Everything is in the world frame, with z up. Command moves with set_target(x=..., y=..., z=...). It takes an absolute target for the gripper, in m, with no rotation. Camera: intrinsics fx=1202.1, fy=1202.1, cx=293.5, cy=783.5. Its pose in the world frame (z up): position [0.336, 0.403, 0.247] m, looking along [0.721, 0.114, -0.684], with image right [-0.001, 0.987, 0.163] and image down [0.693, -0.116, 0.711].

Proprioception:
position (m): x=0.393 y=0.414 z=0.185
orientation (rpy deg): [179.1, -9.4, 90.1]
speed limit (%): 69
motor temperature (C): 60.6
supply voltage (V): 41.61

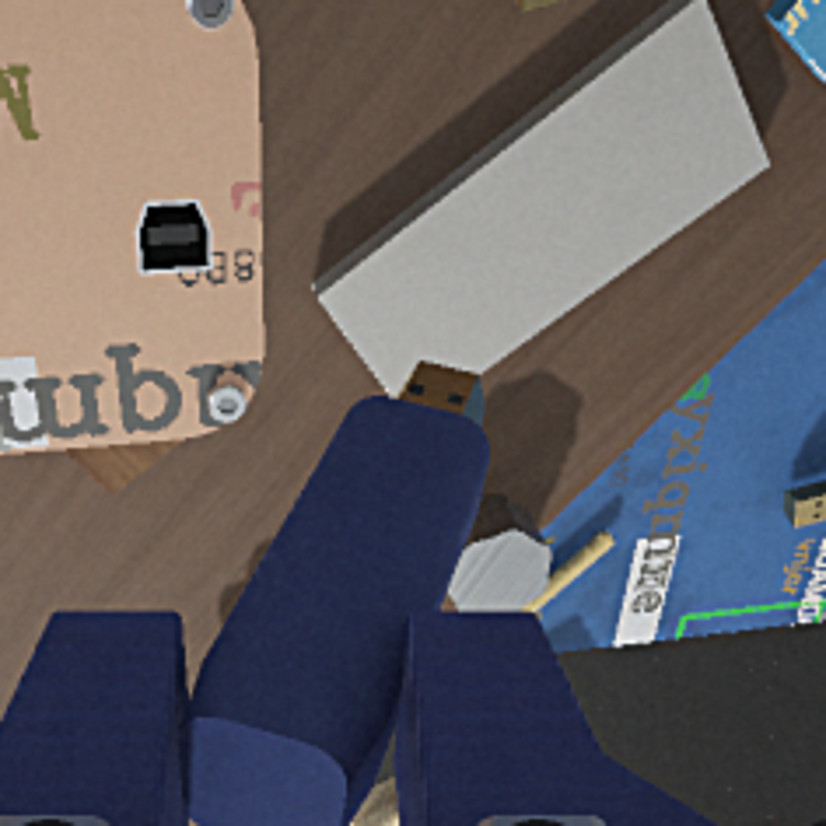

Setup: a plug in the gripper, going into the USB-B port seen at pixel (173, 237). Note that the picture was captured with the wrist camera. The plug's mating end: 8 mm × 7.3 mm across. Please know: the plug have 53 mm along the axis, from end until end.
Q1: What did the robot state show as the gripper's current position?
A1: x=0.393 y=0.414 z=0.185
